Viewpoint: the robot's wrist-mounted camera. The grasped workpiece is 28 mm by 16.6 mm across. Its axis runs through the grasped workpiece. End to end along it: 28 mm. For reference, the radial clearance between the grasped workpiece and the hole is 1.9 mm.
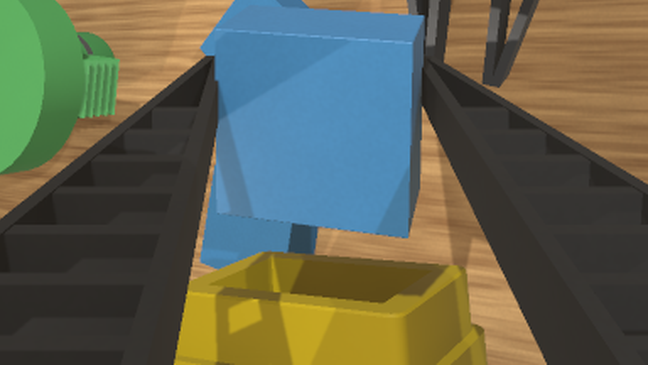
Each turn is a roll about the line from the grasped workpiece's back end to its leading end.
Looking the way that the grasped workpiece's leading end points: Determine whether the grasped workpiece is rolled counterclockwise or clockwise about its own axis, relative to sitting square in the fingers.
clockwise
